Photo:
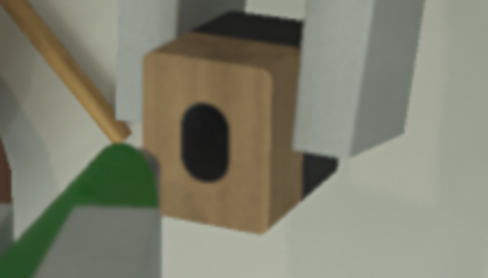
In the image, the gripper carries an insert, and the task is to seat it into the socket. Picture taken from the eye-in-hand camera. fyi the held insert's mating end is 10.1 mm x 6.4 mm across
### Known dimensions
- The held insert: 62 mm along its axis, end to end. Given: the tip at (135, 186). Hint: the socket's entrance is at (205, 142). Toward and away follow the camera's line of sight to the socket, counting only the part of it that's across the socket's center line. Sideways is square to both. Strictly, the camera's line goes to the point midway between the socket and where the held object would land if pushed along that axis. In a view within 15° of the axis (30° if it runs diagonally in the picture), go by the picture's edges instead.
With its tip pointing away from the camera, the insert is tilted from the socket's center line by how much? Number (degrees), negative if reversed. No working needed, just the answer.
19
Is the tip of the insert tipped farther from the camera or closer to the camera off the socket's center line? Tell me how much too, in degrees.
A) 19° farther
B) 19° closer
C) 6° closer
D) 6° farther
A
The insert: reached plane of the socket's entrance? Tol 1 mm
no
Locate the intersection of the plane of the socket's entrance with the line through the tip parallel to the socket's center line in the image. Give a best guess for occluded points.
(183, 154)
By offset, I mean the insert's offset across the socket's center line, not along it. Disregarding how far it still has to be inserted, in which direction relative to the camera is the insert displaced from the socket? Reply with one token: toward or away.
away
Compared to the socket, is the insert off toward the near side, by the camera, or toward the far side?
Toward the far side, 4 mm.
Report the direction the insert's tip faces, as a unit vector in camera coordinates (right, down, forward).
[0.00, -0.05, 1.00]
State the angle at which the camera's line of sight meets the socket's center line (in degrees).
35°
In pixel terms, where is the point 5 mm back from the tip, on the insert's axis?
(126, 197)
